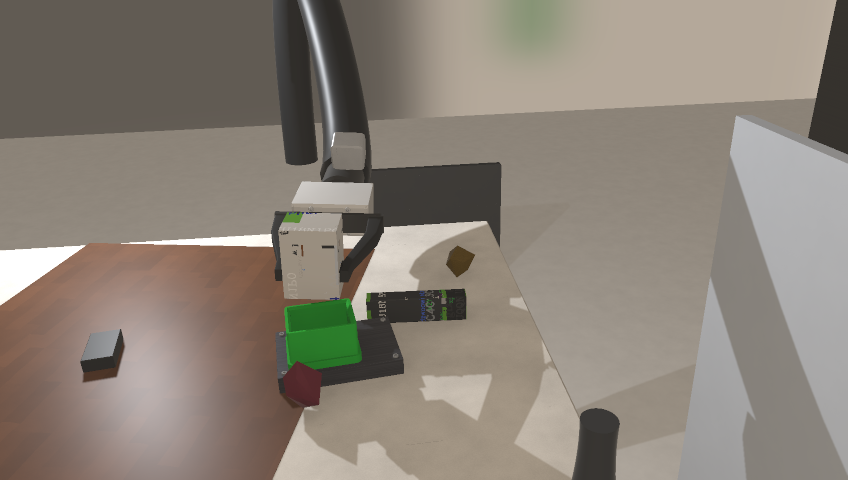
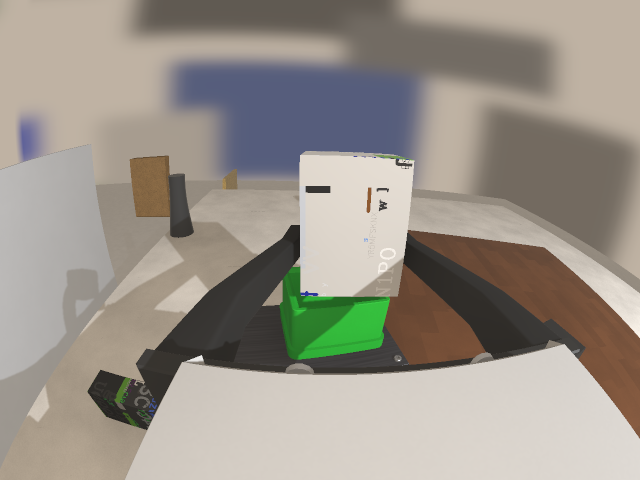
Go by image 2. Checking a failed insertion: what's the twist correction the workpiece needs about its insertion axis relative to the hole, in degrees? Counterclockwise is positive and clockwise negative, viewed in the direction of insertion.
14°

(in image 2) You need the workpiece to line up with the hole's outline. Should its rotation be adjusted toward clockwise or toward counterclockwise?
It should be adjusted toward counterclockwise.

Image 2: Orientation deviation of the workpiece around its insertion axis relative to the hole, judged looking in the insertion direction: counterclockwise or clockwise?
clockwise

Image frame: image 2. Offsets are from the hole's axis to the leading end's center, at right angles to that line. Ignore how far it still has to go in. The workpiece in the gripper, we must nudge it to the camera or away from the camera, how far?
Away from the camera, 17.6 mm.

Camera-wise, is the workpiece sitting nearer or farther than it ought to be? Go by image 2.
nearer

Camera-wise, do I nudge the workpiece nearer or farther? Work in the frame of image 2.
farther

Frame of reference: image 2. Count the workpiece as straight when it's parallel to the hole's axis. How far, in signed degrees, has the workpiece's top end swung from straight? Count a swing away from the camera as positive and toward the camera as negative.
+3°

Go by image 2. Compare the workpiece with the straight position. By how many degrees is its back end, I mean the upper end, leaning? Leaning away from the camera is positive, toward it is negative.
+3°

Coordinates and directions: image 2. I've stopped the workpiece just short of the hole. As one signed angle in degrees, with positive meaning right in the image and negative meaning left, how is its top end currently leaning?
-3°

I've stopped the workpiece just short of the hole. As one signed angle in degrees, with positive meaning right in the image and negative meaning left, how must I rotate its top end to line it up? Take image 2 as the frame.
3°

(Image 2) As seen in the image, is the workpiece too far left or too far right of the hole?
Too far right

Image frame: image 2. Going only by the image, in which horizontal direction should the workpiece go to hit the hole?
Leftward
